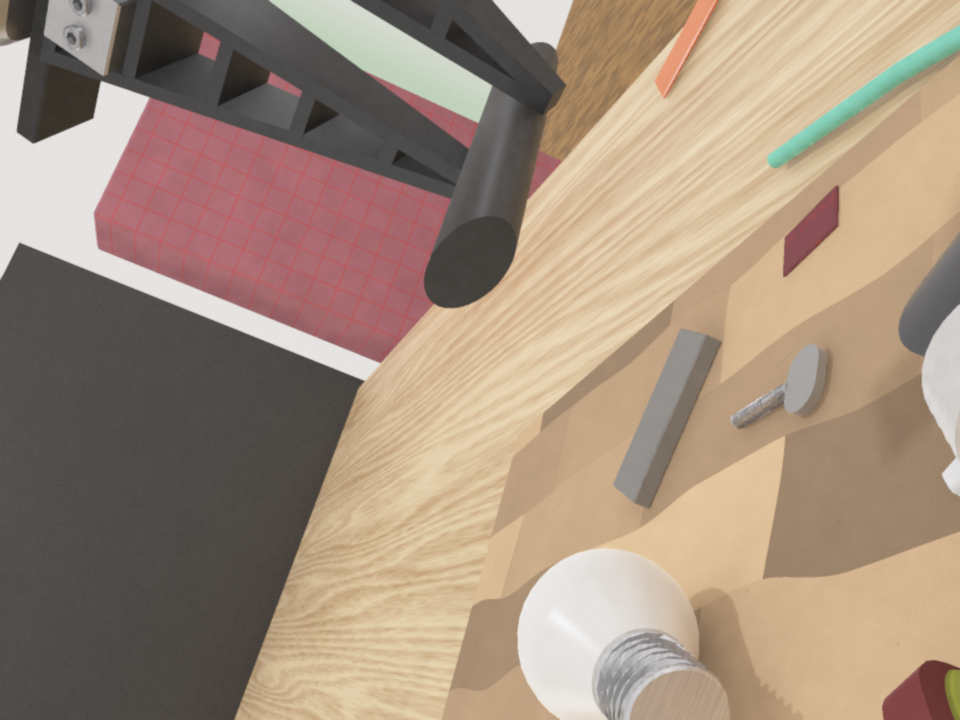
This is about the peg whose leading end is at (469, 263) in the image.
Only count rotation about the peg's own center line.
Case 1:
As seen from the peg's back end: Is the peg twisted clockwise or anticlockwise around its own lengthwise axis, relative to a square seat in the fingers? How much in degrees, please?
13 degrees anticlockwise
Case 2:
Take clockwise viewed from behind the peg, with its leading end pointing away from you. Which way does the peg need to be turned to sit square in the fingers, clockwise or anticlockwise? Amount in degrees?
13 degrees clockwise
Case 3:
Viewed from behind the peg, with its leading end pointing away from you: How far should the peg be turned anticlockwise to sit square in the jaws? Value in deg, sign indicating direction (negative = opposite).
-13
